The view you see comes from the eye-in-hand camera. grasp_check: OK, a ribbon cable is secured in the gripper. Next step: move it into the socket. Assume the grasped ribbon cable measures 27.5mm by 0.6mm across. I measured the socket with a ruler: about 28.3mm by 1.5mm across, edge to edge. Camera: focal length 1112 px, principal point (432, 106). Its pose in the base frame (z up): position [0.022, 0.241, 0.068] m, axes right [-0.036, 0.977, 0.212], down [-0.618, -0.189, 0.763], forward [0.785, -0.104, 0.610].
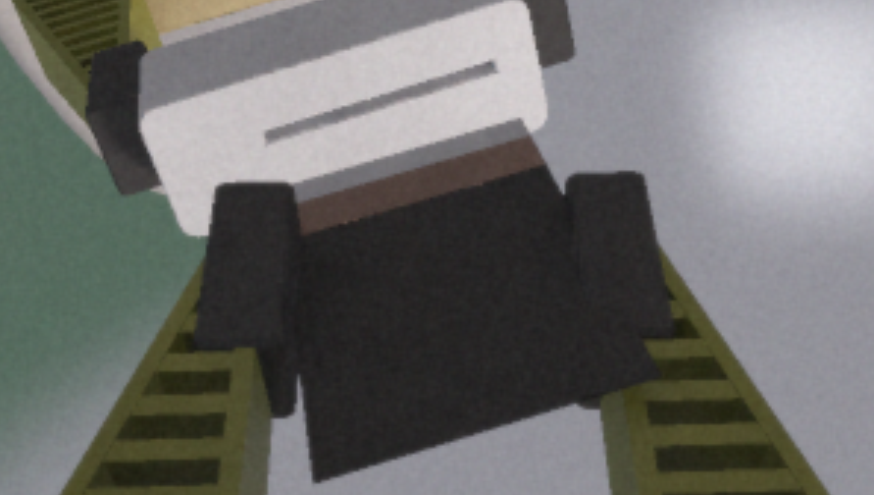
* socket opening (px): (380, 101)
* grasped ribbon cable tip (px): (400, 154)
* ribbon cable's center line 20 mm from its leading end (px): (435, 262)
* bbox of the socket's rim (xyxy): [262, 60, 495, 143]
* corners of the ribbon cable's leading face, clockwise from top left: (281, 186), (515, 118), (516, 123), (282, 191)
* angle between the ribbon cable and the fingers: 21°
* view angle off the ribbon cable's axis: 31°
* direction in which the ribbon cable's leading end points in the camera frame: [-0.19, -0.46, 0.87]
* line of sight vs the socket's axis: 29°
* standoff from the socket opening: 12.5 mm
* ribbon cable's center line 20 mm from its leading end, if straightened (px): (442, 260)
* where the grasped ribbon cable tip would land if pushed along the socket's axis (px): (379, 102)

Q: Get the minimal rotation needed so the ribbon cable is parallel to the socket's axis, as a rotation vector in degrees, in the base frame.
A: [0, 0, -2]

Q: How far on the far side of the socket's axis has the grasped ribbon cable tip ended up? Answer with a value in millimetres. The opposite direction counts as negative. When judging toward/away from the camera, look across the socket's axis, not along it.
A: 0.1

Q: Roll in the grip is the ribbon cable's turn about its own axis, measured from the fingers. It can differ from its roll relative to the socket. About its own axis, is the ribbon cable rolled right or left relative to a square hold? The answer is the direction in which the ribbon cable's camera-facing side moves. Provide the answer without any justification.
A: left

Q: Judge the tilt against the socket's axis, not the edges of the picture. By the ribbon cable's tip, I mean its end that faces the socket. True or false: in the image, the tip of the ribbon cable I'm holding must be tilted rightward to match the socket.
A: False

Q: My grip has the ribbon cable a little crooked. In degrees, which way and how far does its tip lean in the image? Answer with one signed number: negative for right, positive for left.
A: -2°

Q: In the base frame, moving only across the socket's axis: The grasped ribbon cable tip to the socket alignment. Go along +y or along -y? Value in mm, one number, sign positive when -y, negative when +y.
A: -0.2
